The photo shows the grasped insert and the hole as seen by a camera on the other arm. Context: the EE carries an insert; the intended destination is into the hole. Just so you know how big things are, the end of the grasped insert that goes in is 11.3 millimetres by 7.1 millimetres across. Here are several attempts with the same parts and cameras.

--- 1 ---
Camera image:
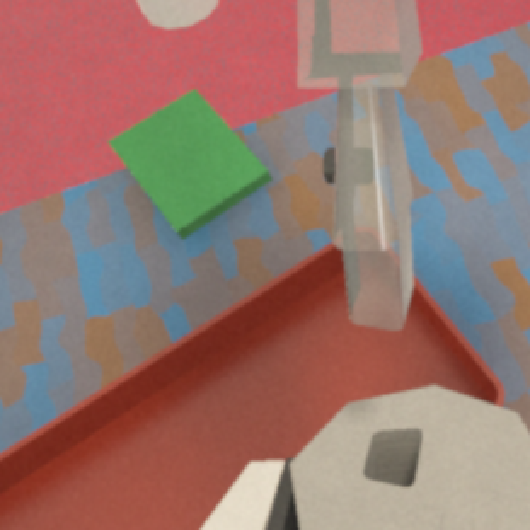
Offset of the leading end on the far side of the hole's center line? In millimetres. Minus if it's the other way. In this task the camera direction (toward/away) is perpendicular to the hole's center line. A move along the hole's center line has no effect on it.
0.0

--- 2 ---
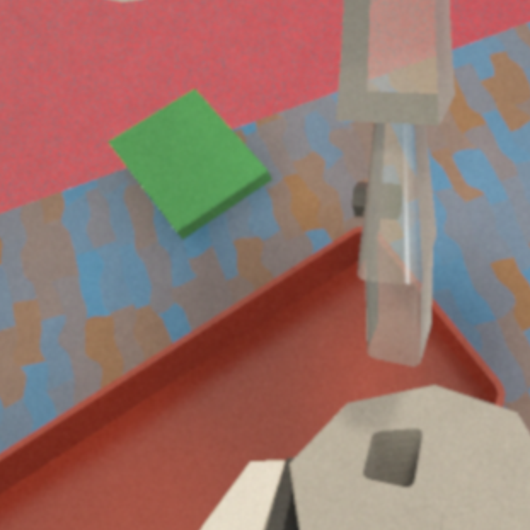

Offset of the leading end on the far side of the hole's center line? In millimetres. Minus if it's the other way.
-1.9

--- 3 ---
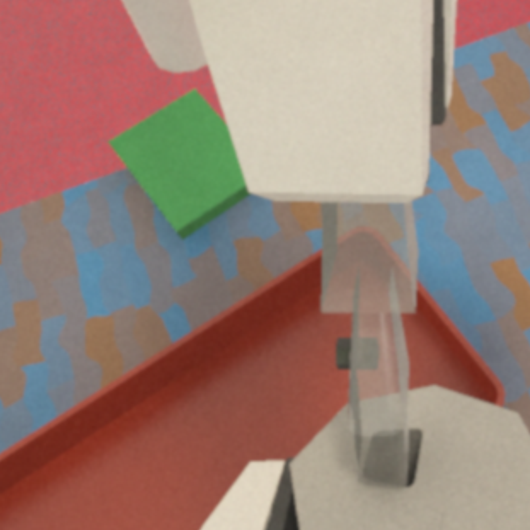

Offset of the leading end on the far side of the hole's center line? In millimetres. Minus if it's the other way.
-1.3

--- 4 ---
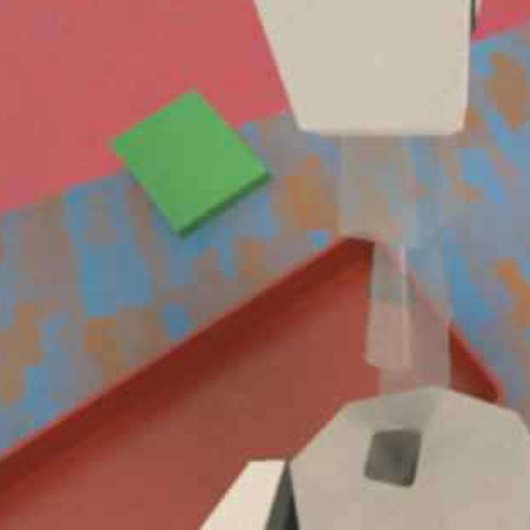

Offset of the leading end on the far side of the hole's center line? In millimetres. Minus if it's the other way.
3.4

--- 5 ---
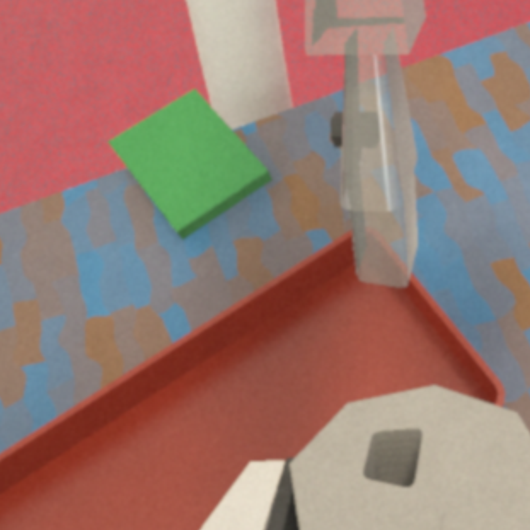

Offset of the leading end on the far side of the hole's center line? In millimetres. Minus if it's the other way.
6.1

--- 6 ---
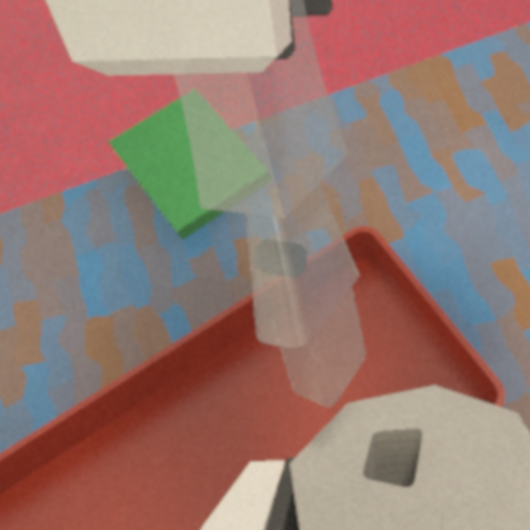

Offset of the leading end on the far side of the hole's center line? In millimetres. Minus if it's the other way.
2.0

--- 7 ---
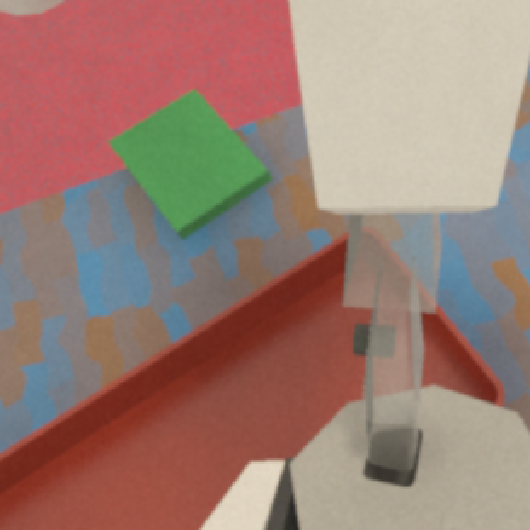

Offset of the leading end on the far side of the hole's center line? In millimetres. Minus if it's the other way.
2.0

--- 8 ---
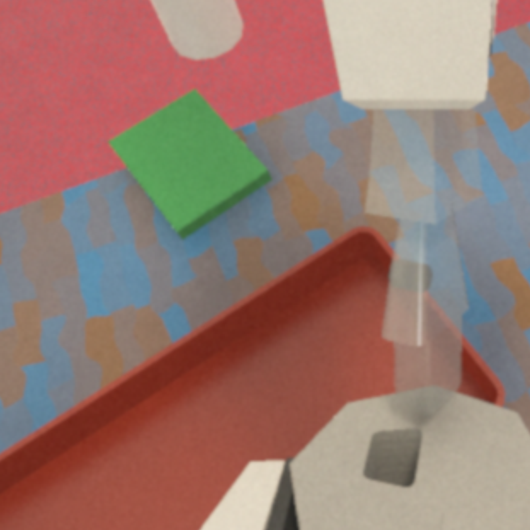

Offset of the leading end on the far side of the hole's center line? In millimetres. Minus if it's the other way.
9.2
